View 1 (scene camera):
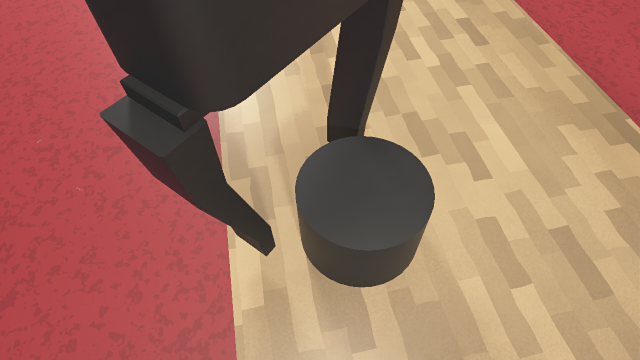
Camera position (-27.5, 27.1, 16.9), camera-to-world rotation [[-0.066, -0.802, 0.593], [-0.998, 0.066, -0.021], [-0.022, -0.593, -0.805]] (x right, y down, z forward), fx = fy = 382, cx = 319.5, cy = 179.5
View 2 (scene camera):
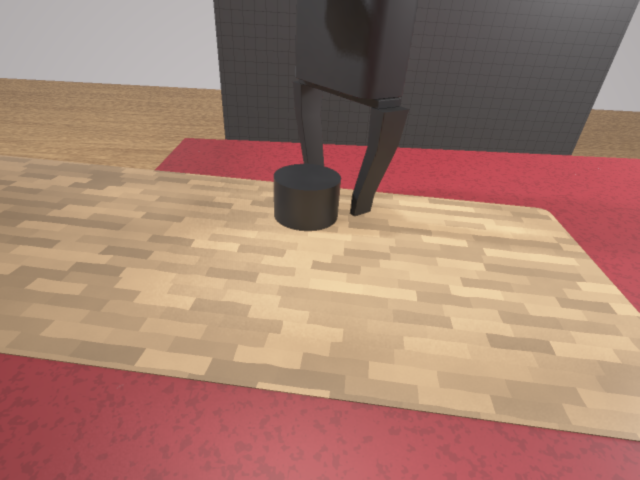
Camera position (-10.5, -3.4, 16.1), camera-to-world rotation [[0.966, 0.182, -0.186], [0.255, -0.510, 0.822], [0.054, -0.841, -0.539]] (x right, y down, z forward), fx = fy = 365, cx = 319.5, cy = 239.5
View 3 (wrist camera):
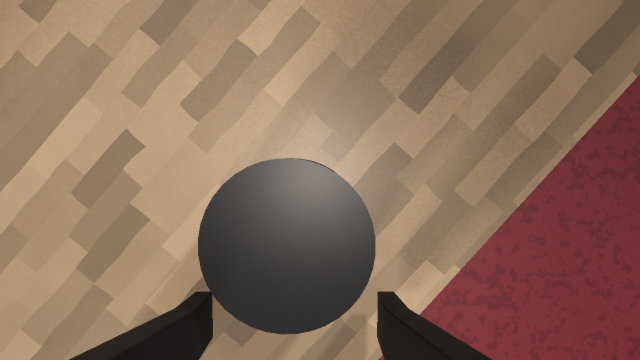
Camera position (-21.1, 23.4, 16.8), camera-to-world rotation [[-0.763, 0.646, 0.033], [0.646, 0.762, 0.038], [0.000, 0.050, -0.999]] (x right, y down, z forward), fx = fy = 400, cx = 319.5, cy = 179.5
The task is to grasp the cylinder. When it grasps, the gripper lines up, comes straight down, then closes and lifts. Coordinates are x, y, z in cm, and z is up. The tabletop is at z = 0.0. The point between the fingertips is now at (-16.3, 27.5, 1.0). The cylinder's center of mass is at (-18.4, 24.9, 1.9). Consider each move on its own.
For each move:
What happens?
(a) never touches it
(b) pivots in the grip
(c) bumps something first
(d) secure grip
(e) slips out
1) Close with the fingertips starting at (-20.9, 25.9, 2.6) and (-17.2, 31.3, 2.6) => c
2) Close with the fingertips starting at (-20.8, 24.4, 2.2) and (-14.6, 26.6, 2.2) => c
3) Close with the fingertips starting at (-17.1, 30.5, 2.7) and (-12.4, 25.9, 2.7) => a
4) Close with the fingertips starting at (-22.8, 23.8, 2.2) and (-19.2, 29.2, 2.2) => e
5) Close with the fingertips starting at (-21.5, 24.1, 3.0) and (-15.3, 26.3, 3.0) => d
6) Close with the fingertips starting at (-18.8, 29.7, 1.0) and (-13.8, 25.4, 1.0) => e
